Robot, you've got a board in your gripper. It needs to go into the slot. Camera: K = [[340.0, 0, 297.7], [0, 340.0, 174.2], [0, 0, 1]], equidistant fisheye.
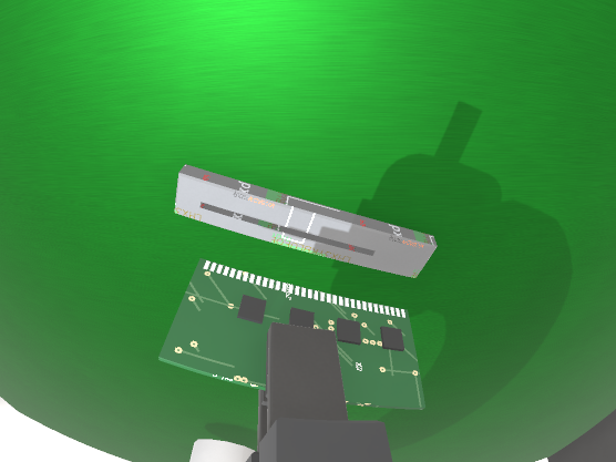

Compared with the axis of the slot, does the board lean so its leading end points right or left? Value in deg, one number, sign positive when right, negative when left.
0

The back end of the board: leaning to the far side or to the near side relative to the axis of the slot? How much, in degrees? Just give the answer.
near side, 1 degree
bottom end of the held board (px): (308, 289)
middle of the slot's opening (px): (289, 231)
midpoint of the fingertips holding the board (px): (296, 340)
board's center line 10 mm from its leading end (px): (306, 314)
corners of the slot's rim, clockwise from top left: (201, 202), (374, 250), (371, 255), (200, 207)
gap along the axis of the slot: 29.3 mm
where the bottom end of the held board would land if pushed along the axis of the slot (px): (312, 232)
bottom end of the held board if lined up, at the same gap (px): (280, 288)
